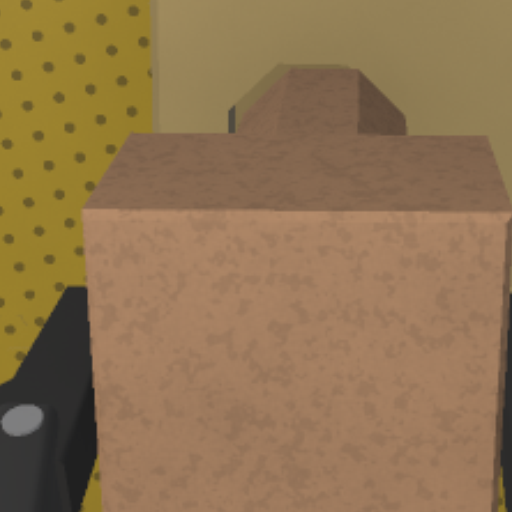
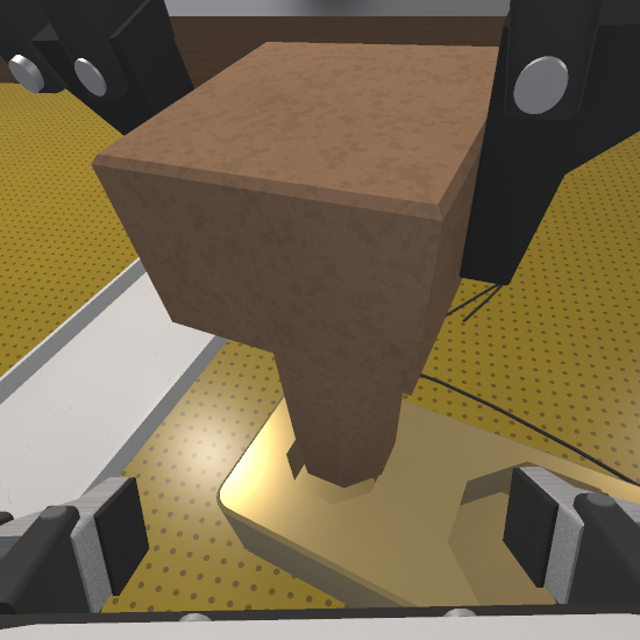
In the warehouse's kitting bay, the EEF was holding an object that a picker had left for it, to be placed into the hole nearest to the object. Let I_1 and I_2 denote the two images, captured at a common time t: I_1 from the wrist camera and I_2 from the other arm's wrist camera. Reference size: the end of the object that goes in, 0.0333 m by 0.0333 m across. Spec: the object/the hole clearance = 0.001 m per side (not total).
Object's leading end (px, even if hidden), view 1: (324, 144)
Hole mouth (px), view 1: (311, 143)
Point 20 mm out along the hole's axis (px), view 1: (312, 171)
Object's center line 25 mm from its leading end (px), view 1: (320, 184)
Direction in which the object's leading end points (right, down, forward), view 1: [-0.02, -0.30, 0.95]
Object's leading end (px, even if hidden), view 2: (345, 443)
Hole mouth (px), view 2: (335, 457)
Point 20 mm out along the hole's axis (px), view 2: (336, 429)
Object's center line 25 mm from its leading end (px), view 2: (342, 404)
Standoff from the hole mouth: 0.008 m
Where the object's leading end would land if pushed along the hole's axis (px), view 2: (344, 454)
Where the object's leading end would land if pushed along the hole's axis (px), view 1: (323, 133)

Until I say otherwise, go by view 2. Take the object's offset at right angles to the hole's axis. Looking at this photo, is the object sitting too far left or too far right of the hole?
It's sitting too far right.

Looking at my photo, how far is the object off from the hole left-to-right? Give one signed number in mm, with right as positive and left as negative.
+3 mm

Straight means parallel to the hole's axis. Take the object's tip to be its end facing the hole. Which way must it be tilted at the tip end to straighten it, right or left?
left

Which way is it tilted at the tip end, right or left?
right

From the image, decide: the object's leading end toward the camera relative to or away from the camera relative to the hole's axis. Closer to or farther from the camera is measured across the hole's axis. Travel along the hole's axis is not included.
Away

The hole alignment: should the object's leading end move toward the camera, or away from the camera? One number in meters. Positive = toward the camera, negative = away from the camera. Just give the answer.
+0.001

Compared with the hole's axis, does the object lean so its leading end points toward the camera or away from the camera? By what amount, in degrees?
Away, 0.5°

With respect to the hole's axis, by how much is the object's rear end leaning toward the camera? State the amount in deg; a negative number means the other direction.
+0.5
